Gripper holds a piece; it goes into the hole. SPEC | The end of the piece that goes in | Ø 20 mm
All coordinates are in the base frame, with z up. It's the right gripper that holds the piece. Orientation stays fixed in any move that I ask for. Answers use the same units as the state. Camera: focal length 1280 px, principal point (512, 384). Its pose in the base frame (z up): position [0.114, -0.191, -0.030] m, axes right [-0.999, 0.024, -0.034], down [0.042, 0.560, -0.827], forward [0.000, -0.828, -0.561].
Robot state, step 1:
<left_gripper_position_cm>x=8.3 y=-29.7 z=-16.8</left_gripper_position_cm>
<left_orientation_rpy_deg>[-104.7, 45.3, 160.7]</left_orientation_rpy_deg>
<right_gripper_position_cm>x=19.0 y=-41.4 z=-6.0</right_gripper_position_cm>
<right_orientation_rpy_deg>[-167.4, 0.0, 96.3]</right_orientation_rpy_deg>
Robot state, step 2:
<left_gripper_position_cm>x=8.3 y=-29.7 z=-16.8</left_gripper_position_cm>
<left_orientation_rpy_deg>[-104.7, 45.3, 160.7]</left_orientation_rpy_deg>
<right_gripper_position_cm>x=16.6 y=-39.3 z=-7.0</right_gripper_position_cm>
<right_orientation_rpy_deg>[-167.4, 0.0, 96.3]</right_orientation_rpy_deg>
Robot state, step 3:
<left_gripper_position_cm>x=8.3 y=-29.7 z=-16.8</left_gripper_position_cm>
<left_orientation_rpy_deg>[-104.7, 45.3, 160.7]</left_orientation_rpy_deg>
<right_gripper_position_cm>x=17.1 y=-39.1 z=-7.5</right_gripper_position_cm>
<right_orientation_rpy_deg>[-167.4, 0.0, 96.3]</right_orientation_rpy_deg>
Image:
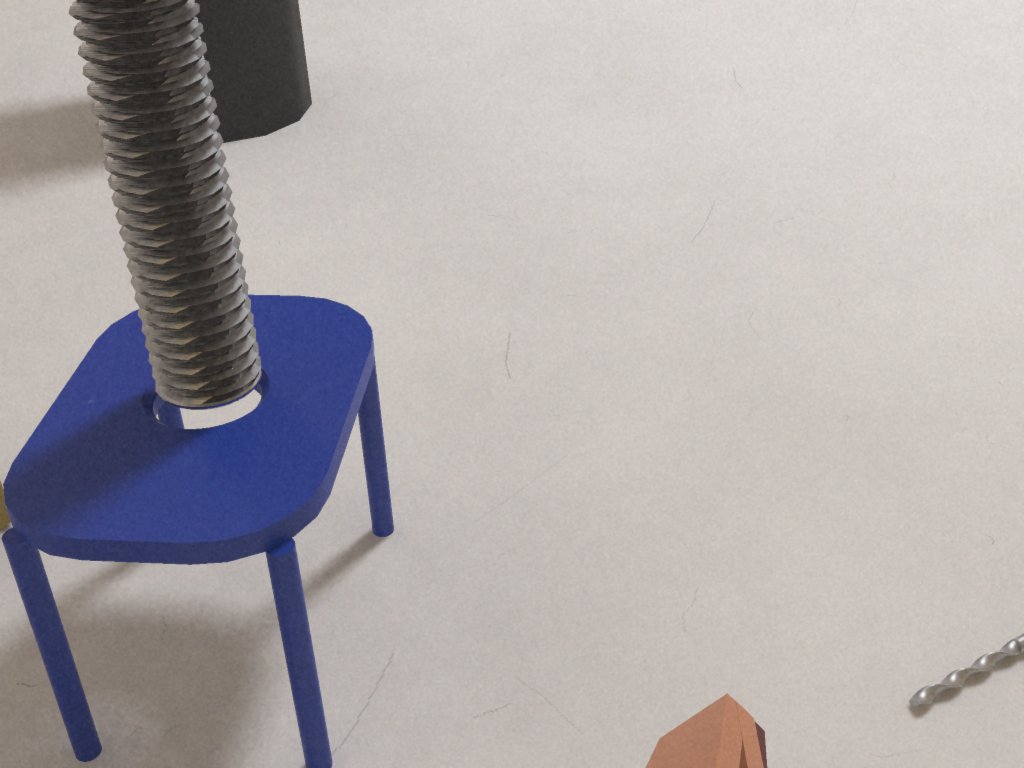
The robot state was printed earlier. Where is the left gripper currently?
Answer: x=8.3 y=-29.7 z=-16.8

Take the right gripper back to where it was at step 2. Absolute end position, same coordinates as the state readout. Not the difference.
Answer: x=16.6 y=-39.3 z=-7.0

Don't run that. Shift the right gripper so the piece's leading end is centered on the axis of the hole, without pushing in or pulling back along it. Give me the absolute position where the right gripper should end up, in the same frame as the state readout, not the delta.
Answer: x=17.2 y=-39.0 z=-7.5

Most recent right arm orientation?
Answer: [-167.4, 0.0, 96.3]
